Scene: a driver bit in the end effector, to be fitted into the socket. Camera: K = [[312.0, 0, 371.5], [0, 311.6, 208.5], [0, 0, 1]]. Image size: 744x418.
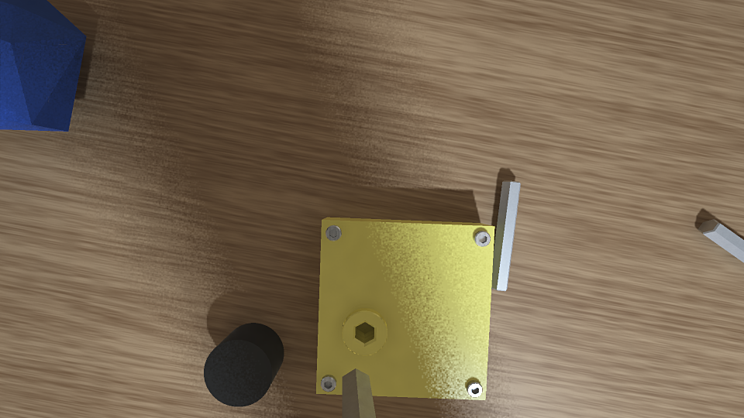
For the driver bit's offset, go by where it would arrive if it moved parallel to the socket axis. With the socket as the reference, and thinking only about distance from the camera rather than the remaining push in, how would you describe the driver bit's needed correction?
Further from the camera
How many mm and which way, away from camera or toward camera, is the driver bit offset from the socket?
5.4 mm toward the camera.
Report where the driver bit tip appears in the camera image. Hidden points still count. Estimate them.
[355, 382]
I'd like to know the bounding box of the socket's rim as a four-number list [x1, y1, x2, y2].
[354, 323, 374, 343]
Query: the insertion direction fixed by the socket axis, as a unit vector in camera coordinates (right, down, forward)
[0.00, -0.04, 1.00]
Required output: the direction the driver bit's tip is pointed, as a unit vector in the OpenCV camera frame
[-0.10, 0.00, 1.00]
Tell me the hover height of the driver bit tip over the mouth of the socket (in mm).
44.4
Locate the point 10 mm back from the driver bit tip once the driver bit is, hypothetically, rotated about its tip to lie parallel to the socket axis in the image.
[353, 406]
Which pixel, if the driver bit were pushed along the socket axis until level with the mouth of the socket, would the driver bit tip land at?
[361, 321]
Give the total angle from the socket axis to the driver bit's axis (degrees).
6
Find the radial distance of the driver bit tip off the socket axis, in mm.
5.7
